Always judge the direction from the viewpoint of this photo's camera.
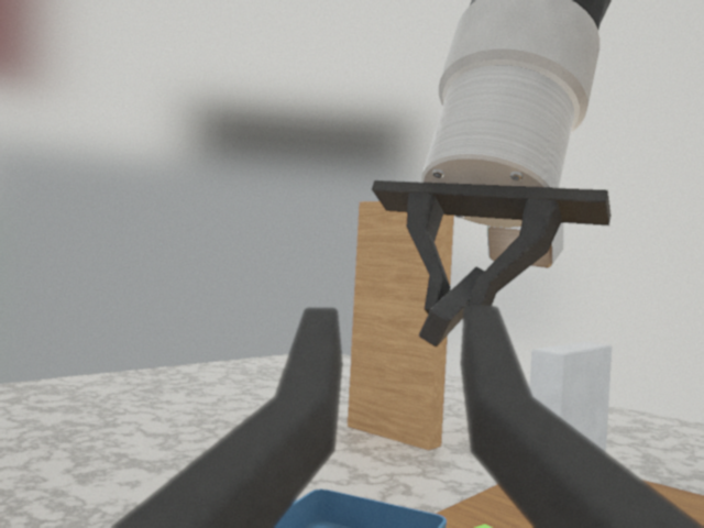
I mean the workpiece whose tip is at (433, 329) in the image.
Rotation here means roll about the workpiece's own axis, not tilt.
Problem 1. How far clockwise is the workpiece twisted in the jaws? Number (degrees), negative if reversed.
25
